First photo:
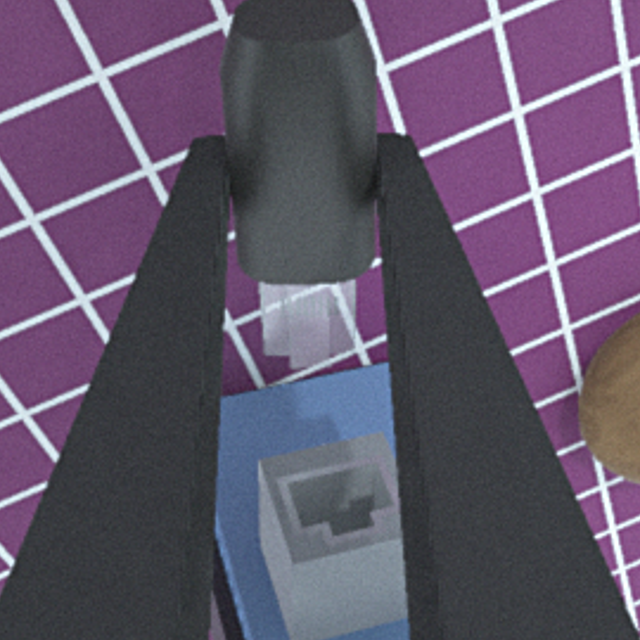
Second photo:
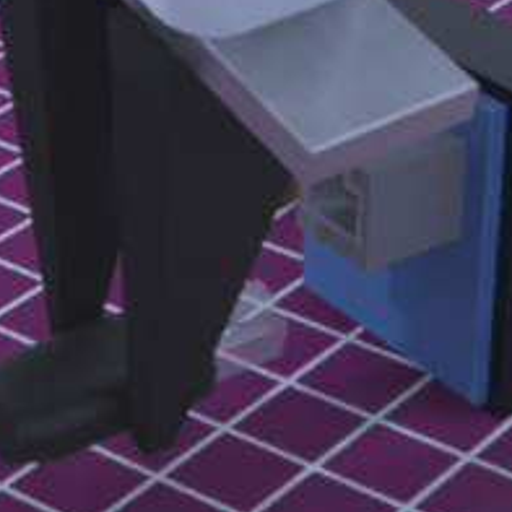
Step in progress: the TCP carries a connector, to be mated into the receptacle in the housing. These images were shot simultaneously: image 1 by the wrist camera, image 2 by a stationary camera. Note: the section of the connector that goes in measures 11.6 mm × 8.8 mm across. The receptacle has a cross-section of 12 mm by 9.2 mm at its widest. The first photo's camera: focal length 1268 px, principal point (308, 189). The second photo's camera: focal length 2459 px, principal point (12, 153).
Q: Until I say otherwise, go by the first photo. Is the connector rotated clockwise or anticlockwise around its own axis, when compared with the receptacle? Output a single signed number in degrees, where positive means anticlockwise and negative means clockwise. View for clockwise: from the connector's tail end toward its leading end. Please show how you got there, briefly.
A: Across its leading end, its midline runs from (265, 338) to (354, 335)
Matched to the receptacle, that would run from (267, 347) to (352, 327)
So it's rolled about 16° clockwise
Answer: -16
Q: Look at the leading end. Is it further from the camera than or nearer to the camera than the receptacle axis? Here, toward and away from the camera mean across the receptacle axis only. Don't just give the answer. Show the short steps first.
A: The first photo: leading end at (310, 337), receptacle at (340, 494)
The second photo: leading end at (262, 315), receptacle at (332, 200)
Let g be the gap along the axis, d the offset away from the first photo's camera, and s the offset to the right in the first photo
s ≈ -4.5 mm
In the first photo it looks 19.7 mm out along the axis: 0.6 g + 0.8 d + 0.02 s = 19.7
In the second photo it looks 15.5 mm out along the axis: 0.84 g + 0.44 d + 0.33 s = 15.5
Solving: g = 12.0 mm, d = 15.8 mm
Answer: further
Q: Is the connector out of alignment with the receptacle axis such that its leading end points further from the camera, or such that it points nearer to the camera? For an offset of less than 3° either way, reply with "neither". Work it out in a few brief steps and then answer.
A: If it were straight, the connector would be seen about 44° from end-on
It's seen about 43° from end-on
Its tail end leans 44 - 43 = 1° nearer to the camera, so its leading end points further from the camera
Answer: neither
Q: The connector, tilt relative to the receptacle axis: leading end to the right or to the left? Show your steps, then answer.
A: Leading end at (310, 337)
30 mm back along its center line: (302, 156)
If it were straight, that would be at (313, 154)
The difference has a component of 11.0 px to the left
At about 8.7 px/mm, that's 11.0 / 8.7 = 1.3 mm
Its tail end leans asin(1.3 / 30) = 2° that way, so its leading end points to the right
Answer: right
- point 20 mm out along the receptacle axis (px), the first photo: (344, 388)
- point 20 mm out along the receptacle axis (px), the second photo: (223, 238)
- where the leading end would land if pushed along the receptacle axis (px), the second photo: (326, 292)
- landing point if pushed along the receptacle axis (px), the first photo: (309, 399)
